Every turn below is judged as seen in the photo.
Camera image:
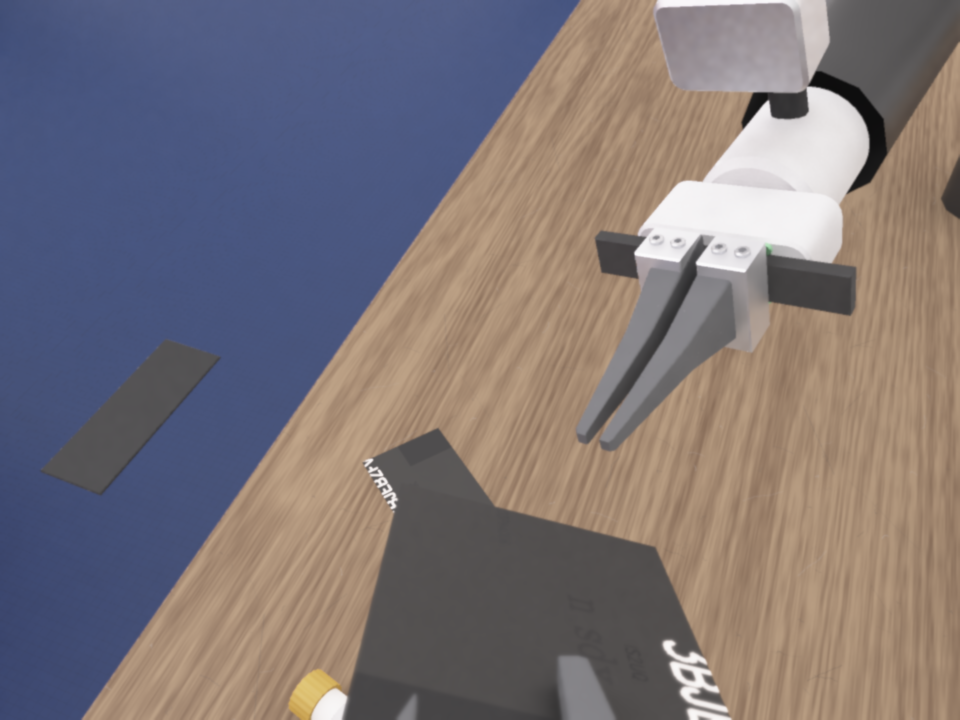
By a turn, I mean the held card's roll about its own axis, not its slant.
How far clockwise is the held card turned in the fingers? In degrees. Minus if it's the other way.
+16
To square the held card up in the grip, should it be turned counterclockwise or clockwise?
Counterclockwise
